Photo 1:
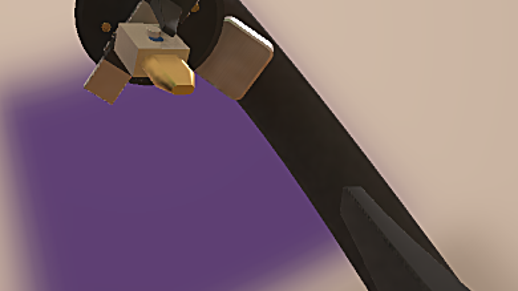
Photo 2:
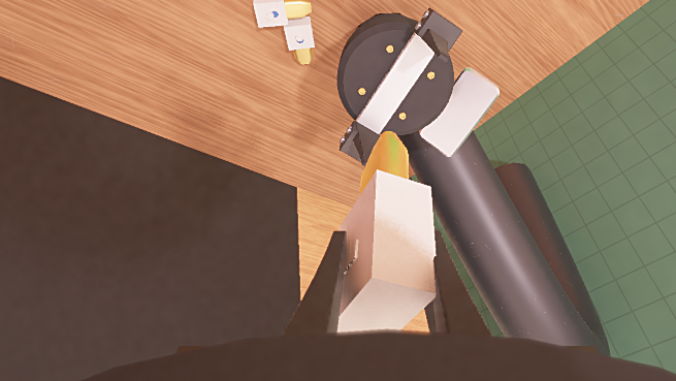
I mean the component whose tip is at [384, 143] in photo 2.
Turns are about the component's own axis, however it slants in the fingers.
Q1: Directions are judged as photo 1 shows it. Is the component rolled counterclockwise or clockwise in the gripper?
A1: counterclockwise
